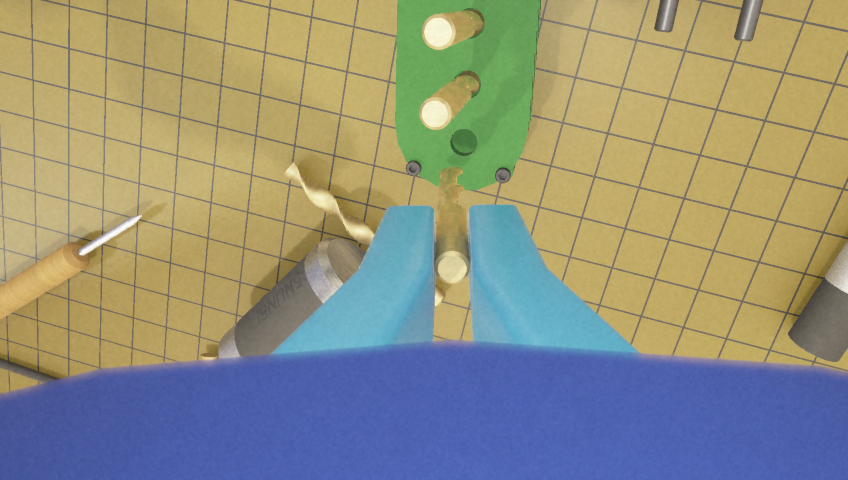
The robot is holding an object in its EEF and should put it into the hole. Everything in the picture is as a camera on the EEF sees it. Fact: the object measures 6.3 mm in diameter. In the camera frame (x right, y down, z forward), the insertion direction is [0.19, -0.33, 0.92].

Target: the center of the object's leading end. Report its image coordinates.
(451, 172)
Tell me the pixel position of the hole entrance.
(463, 142)
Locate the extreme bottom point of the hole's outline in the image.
(463, 155)
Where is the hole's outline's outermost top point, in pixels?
(464, 128)
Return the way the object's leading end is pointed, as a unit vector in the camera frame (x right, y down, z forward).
[0.03, -0.37, 0.93]
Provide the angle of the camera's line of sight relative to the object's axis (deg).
15.7 degrees
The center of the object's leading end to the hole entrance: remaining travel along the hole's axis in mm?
Can't tell exactly from nearly end-on: probably 0 to 9 mm. A look from the side would help.
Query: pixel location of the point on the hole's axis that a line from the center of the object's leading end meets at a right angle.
(461, 145)
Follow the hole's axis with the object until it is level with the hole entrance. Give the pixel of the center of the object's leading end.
(453, 169)
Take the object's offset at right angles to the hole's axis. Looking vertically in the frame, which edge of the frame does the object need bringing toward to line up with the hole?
The top edge
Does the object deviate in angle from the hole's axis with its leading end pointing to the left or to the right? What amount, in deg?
Left, 8.9 degrees
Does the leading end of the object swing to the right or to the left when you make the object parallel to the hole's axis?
Right
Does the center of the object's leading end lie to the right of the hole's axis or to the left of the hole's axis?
Left
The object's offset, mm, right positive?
-2.7 mm
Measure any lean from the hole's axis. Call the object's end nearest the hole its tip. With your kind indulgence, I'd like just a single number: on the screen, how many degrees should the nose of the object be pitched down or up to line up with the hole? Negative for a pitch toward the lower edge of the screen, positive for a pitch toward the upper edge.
-1.6°
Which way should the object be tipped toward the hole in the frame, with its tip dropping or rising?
dropping
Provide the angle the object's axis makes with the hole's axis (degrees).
9.1 degrees
